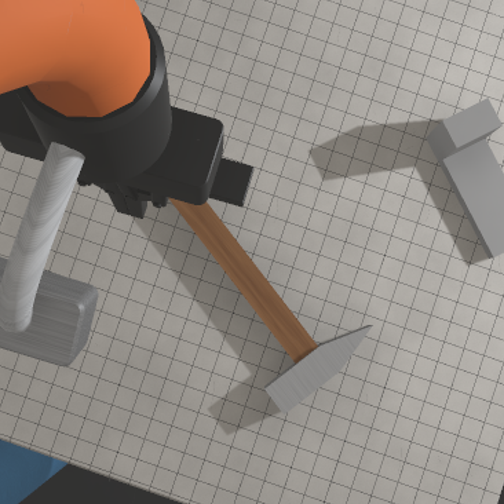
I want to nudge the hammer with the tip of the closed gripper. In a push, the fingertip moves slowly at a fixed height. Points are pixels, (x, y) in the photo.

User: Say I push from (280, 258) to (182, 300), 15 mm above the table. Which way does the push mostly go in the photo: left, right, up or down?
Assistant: left

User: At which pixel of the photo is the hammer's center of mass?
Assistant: (303, 356)

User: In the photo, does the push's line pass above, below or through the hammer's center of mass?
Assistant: Above it

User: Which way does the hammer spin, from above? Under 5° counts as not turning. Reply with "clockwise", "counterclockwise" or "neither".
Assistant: counterclockwise
